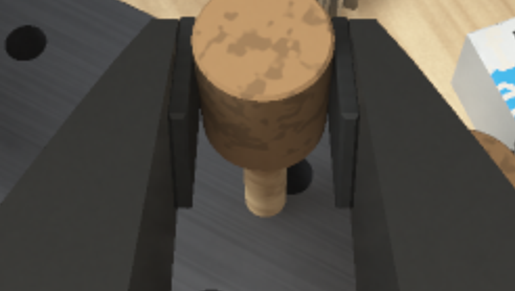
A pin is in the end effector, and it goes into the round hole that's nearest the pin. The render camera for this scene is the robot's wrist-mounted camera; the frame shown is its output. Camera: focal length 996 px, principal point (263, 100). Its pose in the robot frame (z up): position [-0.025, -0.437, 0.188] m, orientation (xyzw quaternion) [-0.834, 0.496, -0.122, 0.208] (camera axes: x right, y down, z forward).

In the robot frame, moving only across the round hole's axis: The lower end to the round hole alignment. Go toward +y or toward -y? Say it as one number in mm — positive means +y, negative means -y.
-1.6
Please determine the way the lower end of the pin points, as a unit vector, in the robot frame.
[0.00, 0.00, -1.00]
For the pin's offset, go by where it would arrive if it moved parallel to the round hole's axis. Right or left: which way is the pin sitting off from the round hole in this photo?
left
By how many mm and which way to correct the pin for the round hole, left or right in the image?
4.2 mm right
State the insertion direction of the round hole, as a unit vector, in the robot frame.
[0.00, 0.00, -1.00]
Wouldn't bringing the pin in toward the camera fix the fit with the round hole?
No
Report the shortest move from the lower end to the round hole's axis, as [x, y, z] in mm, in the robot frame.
[6.0, -1.6, 0.0]
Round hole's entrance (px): (290, 174)
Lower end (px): (265, 198)
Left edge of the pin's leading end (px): (245, 197)
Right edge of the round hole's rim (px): (313, 174)
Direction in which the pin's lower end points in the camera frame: [0.01, 0.47, 0.88]
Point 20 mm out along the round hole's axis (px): (293, 122)
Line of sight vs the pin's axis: 22°
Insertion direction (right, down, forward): [0.00, 0.47, 0.88]
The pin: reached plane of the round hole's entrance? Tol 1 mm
Yes
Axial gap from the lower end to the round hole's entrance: 0.2 mm
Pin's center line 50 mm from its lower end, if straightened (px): (264, 47)
